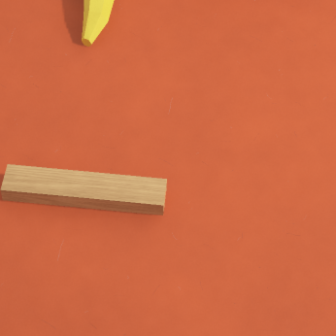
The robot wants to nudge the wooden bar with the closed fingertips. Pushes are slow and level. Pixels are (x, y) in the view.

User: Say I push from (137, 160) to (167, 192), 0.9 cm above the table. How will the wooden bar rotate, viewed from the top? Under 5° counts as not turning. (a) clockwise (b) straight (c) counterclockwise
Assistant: a
